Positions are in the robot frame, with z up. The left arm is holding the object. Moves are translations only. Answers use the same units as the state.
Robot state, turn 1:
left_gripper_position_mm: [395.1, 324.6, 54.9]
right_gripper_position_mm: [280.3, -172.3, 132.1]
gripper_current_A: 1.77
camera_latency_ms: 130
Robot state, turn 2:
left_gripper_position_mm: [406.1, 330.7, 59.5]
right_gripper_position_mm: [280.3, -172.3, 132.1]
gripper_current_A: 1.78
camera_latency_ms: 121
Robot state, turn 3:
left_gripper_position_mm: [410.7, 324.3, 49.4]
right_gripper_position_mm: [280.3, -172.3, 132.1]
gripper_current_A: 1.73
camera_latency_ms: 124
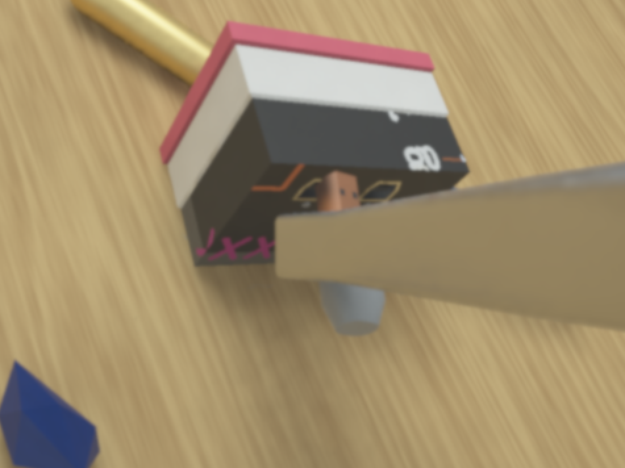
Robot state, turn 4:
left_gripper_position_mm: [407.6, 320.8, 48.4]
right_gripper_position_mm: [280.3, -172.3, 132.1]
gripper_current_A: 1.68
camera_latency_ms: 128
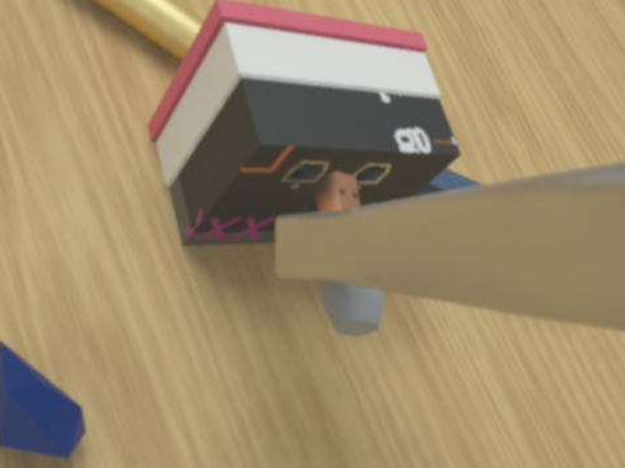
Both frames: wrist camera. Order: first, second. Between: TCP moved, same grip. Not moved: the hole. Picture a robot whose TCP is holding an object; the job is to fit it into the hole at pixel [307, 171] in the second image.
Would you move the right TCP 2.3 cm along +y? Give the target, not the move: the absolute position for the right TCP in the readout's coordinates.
[280.3, -149.3, 132.1]
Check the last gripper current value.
1.68 A
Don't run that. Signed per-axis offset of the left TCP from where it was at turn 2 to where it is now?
[1.5, -9.9, -11.1]
